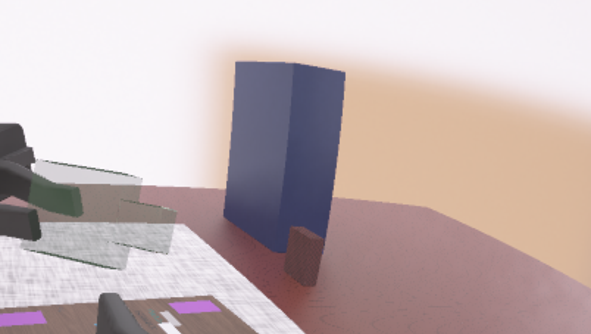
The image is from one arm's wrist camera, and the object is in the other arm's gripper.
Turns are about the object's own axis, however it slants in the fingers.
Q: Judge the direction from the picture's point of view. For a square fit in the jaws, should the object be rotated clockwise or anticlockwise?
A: anticlockwise

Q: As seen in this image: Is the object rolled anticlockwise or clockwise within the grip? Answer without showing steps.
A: clockwise

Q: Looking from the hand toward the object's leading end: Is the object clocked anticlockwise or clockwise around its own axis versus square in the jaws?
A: anticlockwise

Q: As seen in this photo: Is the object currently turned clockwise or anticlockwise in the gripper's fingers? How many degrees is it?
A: clockwise, 29 degrees
